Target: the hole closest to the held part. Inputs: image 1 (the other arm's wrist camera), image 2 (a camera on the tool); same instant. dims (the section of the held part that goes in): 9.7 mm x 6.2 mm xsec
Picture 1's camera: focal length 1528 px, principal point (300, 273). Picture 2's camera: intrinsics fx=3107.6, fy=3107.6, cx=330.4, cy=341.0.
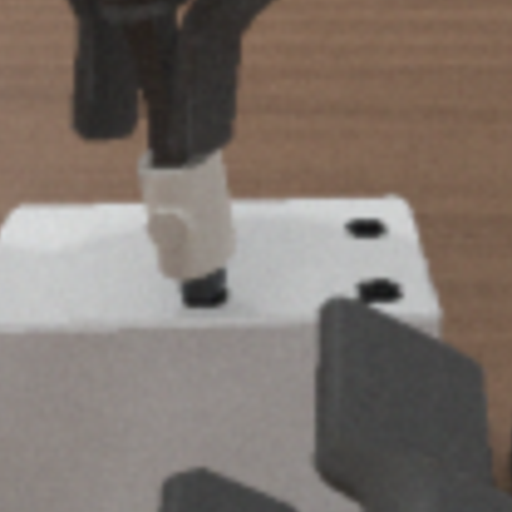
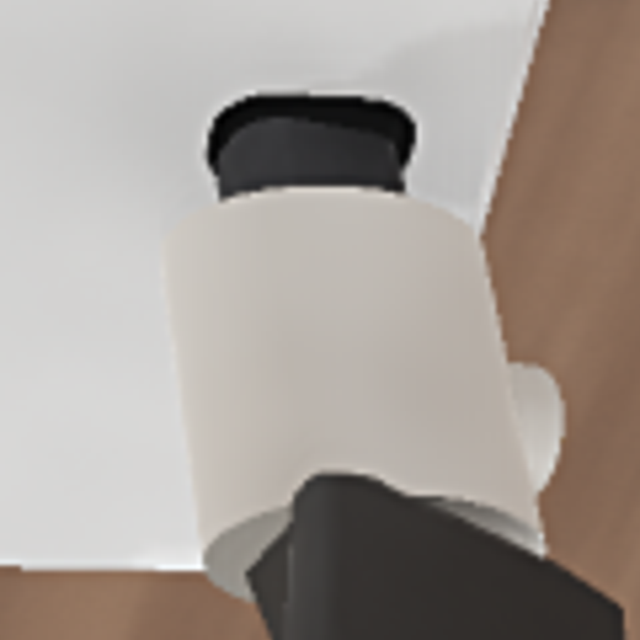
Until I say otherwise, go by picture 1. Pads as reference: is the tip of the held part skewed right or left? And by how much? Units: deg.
Right, 9°
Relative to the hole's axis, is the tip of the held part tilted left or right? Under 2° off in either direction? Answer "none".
Right
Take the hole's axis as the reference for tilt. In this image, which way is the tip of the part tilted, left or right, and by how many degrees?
Right, 8 degrees
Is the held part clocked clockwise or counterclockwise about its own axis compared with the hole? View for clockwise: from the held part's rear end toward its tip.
Clockwise
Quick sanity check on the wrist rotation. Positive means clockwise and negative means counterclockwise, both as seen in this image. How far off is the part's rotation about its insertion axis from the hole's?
16°
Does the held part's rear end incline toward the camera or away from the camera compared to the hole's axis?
Toward
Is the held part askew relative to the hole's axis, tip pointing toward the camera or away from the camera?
Away
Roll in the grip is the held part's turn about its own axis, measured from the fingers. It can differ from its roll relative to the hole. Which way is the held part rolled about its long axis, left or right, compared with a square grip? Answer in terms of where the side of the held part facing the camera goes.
Right
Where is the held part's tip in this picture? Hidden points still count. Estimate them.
(205, 290)
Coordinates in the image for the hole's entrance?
(205, 295)
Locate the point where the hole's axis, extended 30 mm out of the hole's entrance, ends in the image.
(197, 117)
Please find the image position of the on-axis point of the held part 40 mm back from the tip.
(158, 57)
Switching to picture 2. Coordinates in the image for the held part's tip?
(305, 156)
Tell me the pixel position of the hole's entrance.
(311, 145)
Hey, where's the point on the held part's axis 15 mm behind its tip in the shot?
(348, 400)
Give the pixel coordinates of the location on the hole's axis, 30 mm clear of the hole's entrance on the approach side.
(365, 610)
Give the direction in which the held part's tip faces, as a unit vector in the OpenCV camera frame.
[-0.15, -0.85, 0.51]
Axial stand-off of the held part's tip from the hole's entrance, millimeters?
0.9 mm
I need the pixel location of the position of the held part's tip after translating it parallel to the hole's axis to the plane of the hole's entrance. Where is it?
(304, 144)
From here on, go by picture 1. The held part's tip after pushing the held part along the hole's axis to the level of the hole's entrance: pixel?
(205, 295)
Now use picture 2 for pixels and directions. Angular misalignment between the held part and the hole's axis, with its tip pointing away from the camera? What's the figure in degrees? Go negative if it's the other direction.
-9
